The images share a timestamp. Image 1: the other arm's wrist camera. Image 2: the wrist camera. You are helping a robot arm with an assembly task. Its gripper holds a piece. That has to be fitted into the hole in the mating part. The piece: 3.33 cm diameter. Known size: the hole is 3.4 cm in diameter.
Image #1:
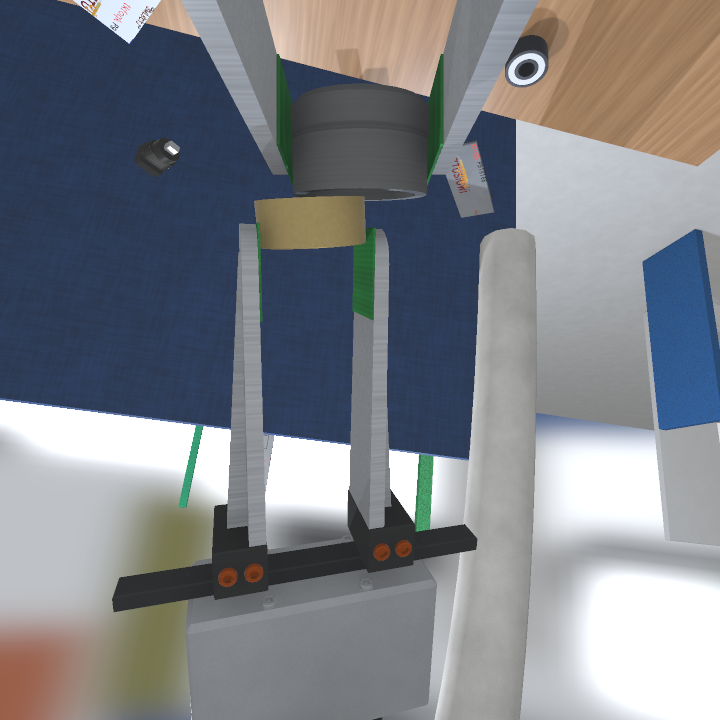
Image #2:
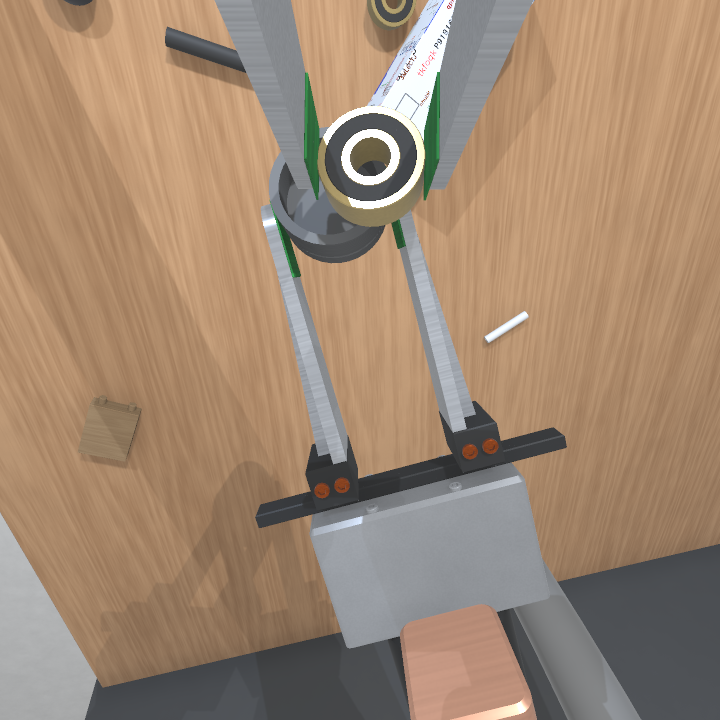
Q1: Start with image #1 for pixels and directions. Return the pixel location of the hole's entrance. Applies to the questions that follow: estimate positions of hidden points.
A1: [360, 195]

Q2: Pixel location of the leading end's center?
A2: [309, 199]

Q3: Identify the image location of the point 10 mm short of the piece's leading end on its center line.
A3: [312, 233]

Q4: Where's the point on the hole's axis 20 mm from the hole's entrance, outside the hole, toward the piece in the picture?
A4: [360, 261]

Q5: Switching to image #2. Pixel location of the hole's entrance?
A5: [328, 185]

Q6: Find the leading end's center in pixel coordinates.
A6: [373, 178]

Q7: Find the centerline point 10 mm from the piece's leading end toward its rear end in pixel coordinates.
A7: [371, 162]

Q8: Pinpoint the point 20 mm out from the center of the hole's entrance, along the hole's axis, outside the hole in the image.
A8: [319, 156]

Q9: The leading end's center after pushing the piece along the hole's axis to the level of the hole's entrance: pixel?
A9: [373, 180]

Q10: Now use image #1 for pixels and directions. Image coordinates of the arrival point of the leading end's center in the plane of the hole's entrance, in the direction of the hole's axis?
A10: [309, 194]

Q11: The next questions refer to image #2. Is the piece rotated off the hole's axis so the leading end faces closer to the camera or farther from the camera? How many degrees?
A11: closer, 3°

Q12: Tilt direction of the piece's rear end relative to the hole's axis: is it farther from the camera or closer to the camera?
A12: farther

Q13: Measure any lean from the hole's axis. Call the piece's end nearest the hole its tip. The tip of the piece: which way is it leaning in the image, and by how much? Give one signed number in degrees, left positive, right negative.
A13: -3°
